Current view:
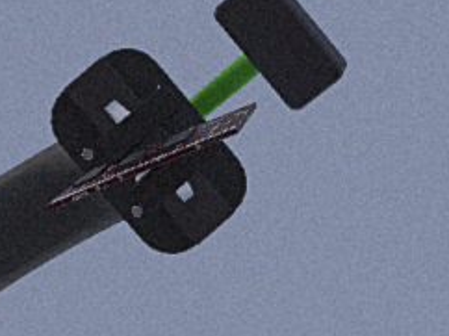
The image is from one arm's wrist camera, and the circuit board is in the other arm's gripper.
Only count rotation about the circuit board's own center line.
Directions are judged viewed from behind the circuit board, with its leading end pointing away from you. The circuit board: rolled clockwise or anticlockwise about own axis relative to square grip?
Anticlockwise

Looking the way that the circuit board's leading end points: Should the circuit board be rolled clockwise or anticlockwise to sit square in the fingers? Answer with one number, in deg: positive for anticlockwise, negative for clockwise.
-17

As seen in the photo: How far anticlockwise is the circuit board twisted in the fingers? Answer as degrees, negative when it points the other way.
-17
